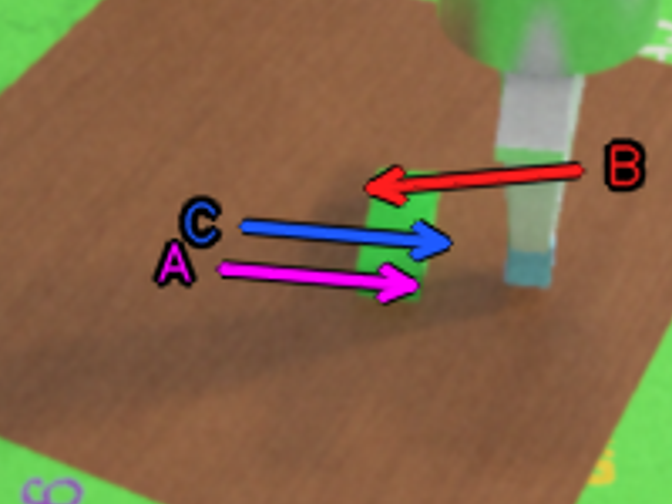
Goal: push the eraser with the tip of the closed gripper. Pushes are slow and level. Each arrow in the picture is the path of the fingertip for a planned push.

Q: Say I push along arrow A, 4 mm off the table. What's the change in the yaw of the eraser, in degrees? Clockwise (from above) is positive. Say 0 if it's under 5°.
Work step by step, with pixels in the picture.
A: The push goes from (223, 268) to (410, 285).
In the picture, it goes mostly right.
The center of mass is at (398, 233).
The push's line passes below the center of mass.
Pushing right, below the center of mass, turns it counterclockwise.
Answer: -40
